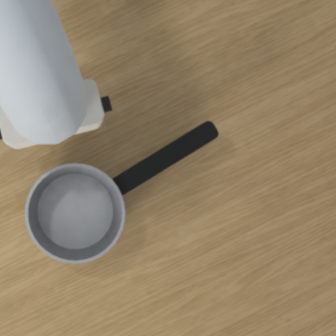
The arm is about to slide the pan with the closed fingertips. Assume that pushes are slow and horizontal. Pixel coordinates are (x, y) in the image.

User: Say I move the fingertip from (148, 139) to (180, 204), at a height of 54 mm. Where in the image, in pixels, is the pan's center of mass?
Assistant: (82, 207)

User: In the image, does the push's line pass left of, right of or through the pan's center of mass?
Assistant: Right of it

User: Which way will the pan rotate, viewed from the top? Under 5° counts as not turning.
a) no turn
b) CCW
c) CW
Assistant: c
